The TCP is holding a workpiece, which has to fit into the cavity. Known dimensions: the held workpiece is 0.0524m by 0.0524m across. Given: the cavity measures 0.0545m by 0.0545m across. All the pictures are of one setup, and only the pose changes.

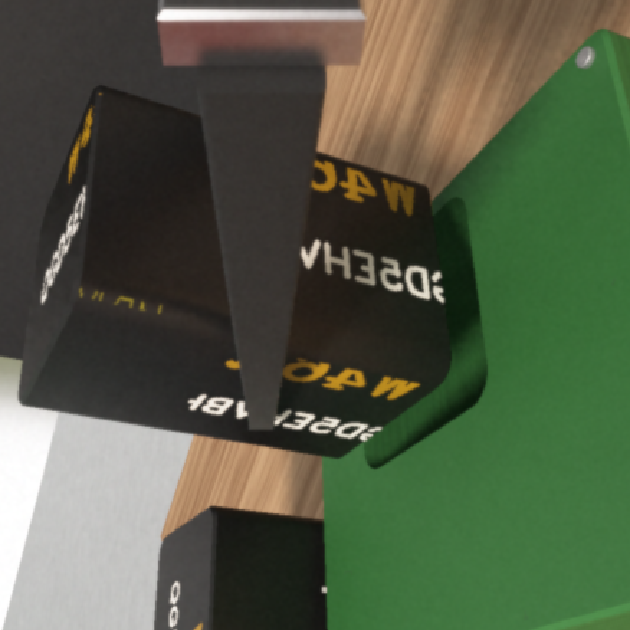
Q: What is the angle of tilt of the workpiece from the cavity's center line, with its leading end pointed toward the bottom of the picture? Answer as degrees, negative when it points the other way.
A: 1

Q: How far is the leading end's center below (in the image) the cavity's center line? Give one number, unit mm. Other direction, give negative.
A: -1

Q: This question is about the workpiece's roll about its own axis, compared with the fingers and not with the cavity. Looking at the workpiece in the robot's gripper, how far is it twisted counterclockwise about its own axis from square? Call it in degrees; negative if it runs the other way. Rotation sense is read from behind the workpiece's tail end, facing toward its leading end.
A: 2

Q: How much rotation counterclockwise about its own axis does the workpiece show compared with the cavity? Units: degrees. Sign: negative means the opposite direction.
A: 2

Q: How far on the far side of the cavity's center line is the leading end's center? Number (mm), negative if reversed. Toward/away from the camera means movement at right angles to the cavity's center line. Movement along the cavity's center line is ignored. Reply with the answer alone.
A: -4
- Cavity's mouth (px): (412, 337)

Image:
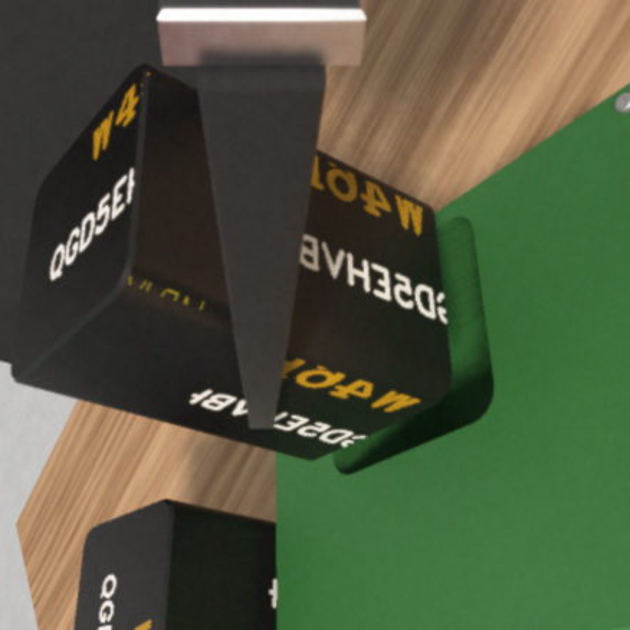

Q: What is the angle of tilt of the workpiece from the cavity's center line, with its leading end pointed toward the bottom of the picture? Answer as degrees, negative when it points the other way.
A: 0

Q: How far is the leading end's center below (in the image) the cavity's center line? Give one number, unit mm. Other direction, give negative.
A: 0

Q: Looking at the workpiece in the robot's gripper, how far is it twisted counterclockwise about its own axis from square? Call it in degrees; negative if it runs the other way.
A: 0

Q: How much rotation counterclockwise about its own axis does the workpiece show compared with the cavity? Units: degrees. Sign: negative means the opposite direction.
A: 0

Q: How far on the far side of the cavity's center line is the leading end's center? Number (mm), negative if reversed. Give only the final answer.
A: 0
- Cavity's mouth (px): (399, 347)

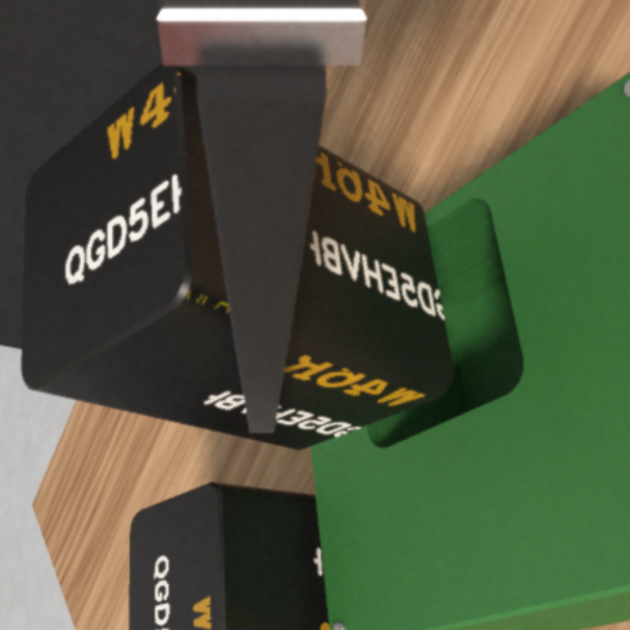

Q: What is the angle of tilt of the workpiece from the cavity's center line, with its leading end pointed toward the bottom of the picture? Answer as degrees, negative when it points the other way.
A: 4

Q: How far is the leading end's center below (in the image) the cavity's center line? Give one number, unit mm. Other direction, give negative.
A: 5

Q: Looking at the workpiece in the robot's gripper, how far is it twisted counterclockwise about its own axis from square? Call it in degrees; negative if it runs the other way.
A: 1

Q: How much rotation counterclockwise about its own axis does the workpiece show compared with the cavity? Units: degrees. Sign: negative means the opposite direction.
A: 0
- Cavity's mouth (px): (426, 325)

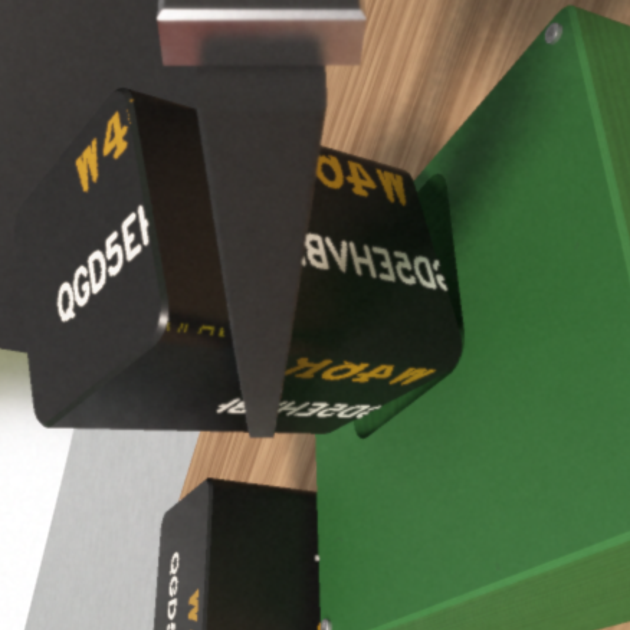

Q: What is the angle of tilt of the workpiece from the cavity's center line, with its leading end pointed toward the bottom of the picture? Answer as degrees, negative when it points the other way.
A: -2

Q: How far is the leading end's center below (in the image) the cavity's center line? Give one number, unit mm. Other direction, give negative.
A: 1

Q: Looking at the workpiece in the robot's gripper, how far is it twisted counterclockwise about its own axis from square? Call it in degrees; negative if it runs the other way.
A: 2

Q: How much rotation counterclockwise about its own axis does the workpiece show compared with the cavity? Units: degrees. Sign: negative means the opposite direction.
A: 0

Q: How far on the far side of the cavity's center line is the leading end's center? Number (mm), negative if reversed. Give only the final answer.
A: -3
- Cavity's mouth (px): (397, 310)

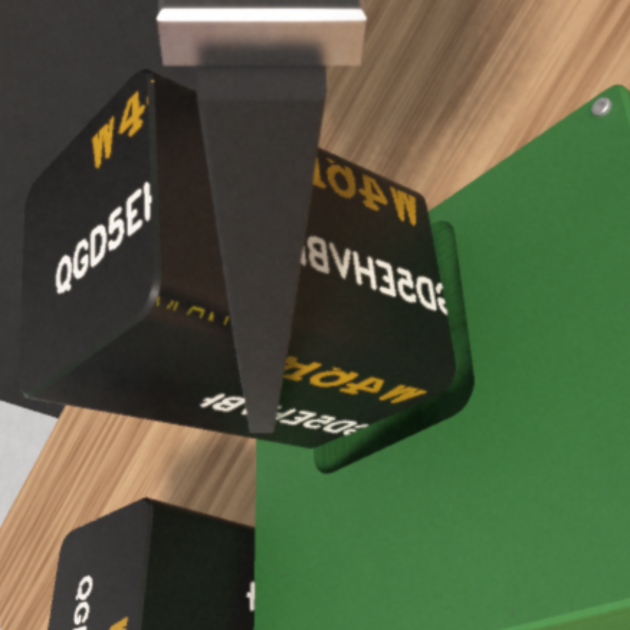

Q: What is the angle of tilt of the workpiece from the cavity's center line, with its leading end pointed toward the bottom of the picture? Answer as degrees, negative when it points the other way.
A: -6

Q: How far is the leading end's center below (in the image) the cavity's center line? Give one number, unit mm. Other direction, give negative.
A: -4

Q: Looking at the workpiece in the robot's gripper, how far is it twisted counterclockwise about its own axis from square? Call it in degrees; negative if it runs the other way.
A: 0

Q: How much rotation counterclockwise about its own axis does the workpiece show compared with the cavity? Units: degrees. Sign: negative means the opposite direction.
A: -3

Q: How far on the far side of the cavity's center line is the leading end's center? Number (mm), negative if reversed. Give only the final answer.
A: -1
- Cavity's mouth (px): (381, 348)

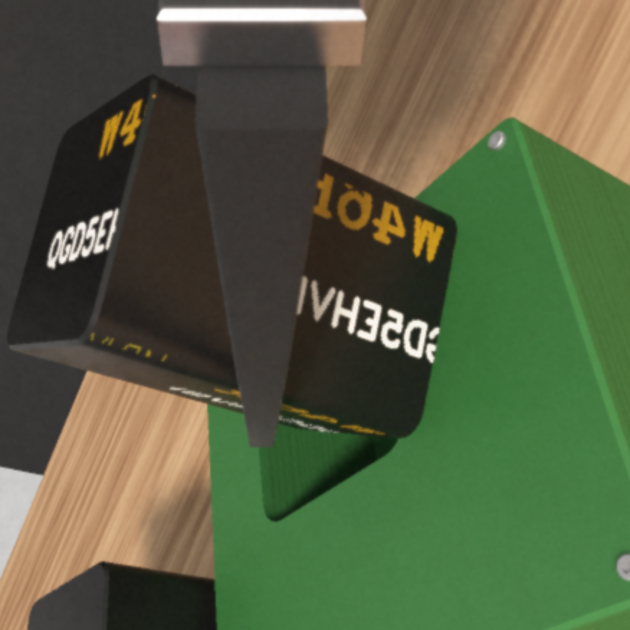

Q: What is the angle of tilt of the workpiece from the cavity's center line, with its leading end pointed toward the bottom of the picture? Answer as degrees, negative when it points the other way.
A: 0

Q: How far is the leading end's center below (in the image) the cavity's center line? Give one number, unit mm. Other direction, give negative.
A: -19

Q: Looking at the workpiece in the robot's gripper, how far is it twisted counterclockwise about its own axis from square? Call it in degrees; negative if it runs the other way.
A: -22

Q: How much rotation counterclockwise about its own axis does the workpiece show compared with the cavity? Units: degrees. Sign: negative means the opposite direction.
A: -29

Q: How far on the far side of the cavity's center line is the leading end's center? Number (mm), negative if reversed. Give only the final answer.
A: -13
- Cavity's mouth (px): (317, 392)

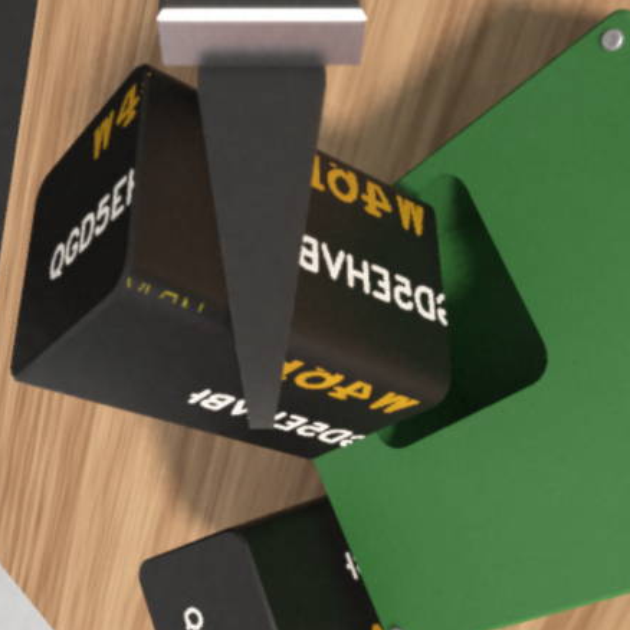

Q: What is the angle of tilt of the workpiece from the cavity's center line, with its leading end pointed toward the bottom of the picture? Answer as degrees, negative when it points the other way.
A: 23

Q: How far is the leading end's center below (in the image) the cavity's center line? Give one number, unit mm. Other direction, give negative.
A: 2

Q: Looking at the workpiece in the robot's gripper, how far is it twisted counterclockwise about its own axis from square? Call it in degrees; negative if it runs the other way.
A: -1

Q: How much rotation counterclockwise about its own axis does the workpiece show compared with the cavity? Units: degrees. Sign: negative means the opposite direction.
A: -4

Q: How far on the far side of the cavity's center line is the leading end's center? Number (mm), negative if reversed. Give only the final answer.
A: 7
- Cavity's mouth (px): (418, 317)

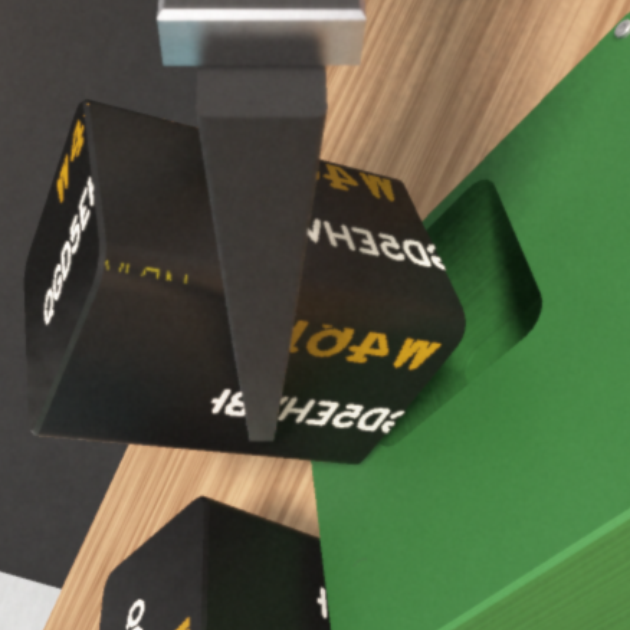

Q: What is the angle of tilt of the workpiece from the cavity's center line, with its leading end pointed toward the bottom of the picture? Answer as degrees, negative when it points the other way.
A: -15

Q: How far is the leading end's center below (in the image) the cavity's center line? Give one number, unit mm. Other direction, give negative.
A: 9

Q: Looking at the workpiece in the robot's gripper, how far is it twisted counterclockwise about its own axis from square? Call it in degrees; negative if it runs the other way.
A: 17

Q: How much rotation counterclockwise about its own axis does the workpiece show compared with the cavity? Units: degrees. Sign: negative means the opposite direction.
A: 0
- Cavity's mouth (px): (434, 310)
